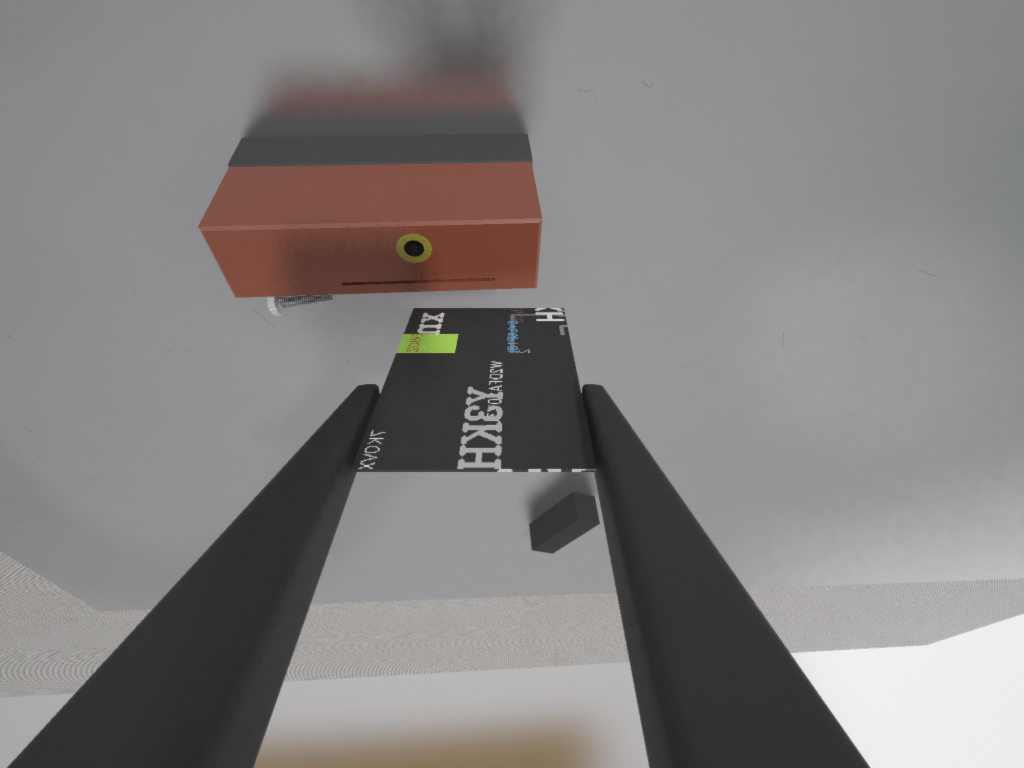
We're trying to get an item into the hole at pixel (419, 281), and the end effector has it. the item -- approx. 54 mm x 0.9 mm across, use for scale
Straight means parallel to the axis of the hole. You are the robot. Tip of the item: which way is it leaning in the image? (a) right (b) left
a
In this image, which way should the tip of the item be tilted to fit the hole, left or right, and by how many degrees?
Left, 5 degrees
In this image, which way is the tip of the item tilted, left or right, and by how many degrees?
Right, 5 degrees
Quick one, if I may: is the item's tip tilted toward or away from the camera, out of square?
Away
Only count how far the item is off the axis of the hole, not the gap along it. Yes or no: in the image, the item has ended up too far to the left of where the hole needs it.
No
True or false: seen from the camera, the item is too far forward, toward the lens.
False
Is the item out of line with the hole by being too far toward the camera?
No
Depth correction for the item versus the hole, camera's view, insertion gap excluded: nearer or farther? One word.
nearer
